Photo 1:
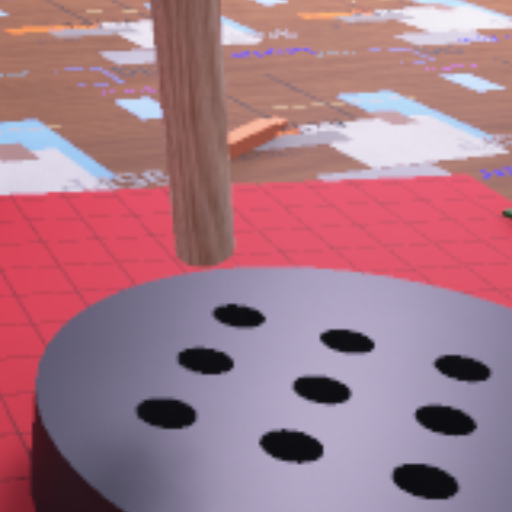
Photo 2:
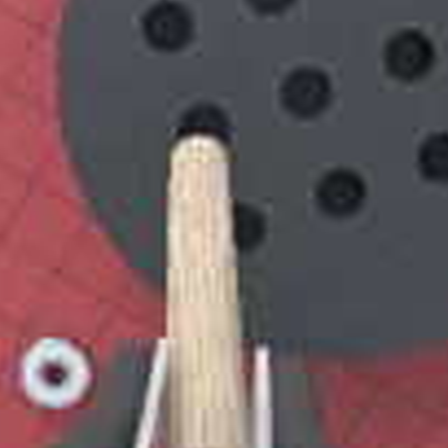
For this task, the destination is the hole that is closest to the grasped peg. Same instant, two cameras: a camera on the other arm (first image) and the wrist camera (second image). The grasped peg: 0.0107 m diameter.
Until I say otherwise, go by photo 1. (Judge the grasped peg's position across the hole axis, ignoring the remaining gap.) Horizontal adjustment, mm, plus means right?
2.8 mm

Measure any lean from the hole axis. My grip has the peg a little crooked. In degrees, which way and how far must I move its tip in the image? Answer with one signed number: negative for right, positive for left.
9°

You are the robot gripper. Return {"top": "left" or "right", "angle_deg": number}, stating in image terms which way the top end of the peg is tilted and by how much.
{"top": "left", "angle_deg": 9}

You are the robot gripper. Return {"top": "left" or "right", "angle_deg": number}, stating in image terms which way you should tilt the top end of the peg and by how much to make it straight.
{"top": "right", "angle_deg": 9}

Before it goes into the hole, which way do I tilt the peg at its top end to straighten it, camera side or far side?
Far side

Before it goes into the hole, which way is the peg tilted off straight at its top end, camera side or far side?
Camera side

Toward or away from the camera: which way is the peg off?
Toward the camera

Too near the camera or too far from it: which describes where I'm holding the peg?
Too near the camera.
